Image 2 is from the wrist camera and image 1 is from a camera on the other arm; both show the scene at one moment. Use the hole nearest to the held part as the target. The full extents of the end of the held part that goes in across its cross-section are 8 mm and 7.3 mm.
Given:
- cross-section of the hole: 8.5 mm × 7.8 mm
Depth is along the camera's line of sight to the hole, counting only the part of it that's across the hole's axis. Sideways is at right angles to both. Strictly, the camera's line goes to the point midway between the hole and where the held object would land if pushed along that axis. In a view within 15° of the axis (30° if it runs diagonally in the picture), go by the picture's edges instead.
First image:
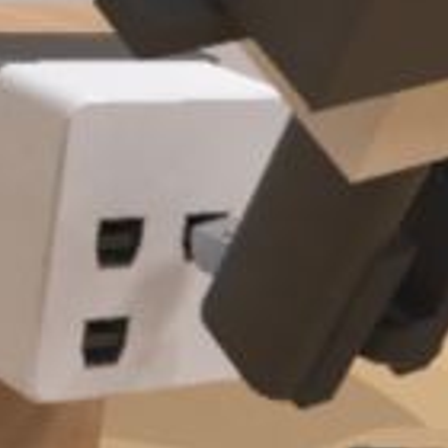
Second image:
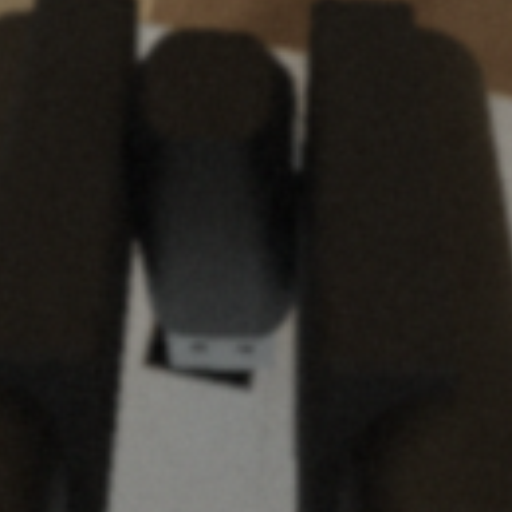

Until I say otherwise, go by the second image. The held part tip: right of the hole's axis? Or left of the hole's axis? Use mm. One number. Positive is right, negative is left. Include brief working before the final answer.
Tip at (225, 321), hole at (207, 327)
Gap along the axis ≈ 3.7 mm
Pushed straight in, it lands at (225, 335)
Its miss has a component of 18.4 px right
Scale that way ≈ 12.32 px/mm
Offset = 18.4 / 12.32 = 1.5 mm
Answer: 1.5
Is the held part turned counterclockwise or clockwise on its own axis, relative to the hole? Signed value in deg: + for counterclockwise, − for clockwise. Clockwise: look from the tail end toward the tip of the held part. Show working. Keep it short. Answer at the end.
Across its tip, its midline runs from (175, 320) to (276, 323)
Matched to the hole, that would run from (176, 311) to (275, 332)
So it's rolled about 10° counterclockwise
Answer: 10
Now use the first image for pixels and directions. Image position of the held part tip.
(211, 242)
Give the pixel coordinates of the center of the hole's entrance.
(203, 236)
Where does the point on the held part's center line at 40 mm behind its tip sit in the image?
(398, 329)
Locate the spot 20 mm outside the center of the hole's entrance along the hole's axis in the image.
(287, 277)
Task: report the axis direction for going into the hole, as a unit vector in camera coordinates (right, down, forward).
[-0.55, -0.26, 0.80]
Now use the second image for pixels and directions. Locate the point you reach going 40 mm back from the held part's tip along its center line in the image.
(210, 118)
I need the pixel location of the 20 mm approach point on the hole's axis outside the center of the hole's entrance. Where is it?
(207, 244)
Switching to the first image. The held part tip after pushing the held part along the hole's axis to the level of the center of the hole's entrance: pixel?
(196, 235)
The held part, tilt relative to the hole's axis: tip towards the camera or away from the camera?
towards
